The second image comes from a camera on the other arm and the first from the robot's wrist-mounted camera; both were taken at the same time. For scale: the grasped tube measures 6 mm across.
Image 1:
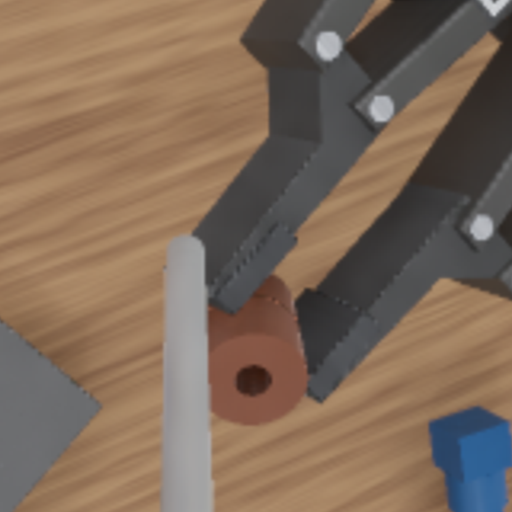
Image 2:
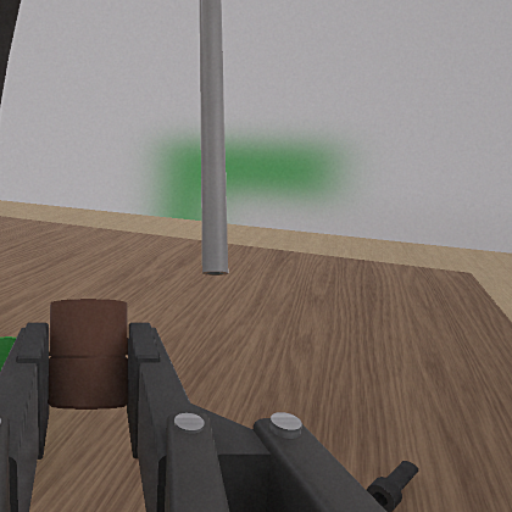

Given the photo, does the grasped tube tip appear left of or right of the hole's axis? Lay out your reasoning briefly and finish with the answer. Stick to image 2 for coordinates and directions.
Leading end at (215, 273), hole at (88, 303)
Gap along the axis ≈ 6.0 mm
Pushed straight in, it lands at (216, 298)
Its miss has a component of 127.9 px right
Scale that way ≈ 4.18 px/mm
Offset = 127.9 / 4.18 = 30.6 mm
=> right

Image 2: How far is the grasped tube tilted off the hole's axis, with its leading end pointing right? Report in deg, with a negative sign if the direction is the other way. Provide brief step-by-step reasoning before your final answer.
Leading end at (215, 273)
50 mm back along its center line: (211, 84)
If it were straight, that would be at (203, 84)
The difference has a component of 9.0 px right
At about 3.87 px/mm, that's 9.0 / 3.87 = 2.3 mm
Its tail end leans asin(2.3 / 50) = 3° that way, so its leading end points left
=> -3

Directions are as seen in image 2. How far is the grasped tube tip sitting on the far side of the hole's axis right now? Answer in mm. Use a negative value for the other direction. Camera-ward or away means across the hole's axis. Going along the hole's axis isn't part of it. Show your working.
Image 2: leading end at (215, 273), hole at (88, 303)
Image 1: leading end at (185, 252), hole at (253, 380)
Let g be the gap along the axis, d the offset away from image 2's camera, and s the offset to the right in image 2
s ≈ 30.6 mm
In image 2 it looks 7.0 mm out along the axis: 0.99 g - 0.11 d + 0.01 s = 7.0
In image 1 it looks -7.7 mm across the axis (right is positive): -0.9 d - 0.44 s = -7.7
Solving: g = 6.1 mm, d = -6.4 mm
=> -6.4

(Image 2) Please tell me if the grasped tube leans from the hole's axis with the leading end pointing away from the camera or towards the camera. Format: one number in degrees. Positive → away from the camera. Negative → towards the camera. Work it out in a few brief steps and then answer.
Leading end at (215, 273)
50 mm back along its center line: (211, 84)
If it were straight, that would be at (203, 84)
The difference has a component of 0.9 px away from the camera
At about 2.06 px/mm, that's 0.9 / 2.06 = 0.4 mm
Its tail end leans asin(0.4 / 50) = 0° that way
=> 0

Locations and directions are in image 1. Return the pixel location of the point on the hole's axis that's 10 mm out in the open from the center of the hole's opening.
(257, 415)

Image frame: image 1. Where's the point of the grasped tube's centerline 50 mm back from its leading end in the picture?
(186, 436)

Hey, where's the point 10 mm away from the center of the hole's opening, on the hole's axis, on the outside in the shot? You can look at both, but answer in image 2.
(89, 263)

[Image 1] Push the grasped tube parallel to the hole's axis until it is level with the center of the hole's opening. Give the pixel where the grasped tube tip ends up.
(183, 234)
